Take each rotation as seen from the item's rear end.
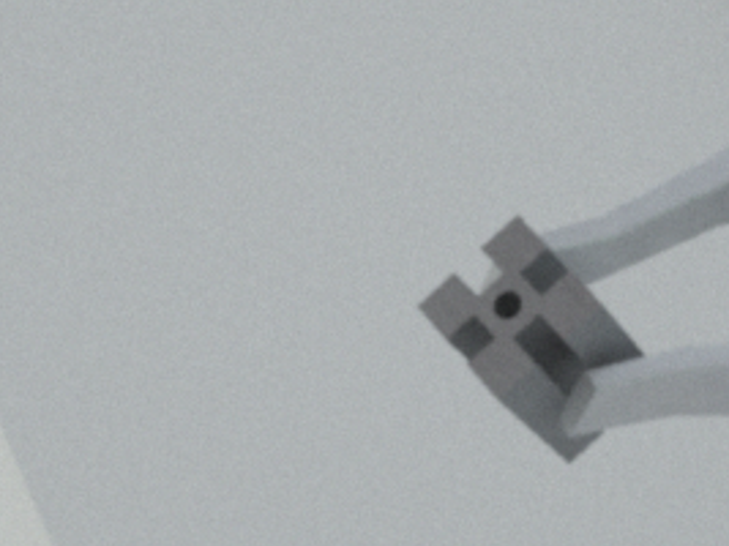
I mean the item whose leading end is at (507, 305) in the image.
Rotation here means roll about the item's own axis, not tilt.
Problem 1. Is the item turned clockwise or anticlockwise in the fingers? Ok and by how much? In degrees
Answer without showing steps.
9° clockwise
